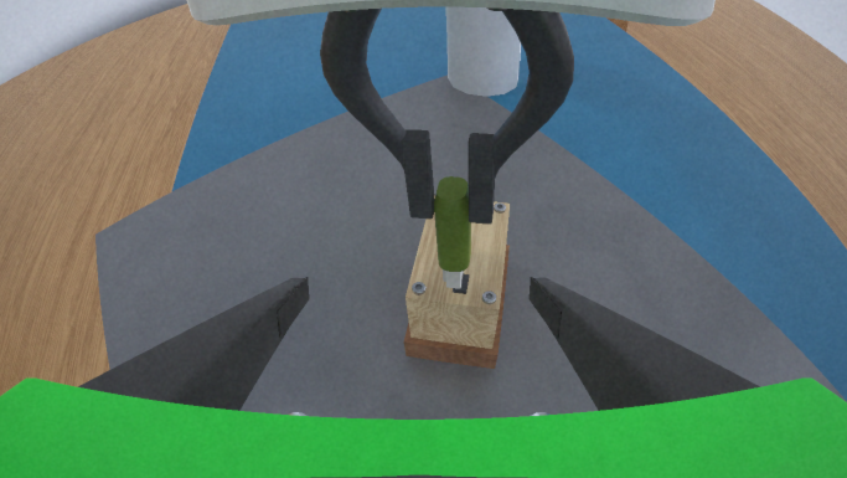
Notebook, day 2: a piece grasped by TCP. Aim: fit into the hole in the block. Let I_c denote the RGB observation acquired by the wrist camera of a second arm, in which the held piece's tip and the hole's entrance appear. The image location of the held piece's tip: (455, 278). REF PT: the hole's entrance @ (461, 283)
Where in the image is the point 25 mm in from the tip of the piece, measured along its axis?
(454, 243)
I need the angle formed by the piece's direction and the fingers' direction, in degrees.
0°
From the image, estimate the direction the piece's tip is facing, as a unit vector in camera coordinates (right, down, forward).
[0.08, 0.65, 0.75]
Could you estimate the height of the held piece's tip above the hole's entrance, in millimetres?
6.6 mm
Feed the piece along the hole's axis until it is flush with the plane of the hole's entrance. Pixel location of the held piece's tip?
(455, 286)
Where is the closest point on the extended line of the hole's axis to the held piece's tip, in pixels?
(461, 275)
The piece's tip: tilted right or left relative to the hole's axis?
right
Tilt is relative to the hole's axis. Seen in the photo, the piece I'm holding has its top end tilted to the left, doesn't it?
Yes
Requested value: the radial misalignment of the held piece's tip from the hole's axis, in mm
3.5 mm
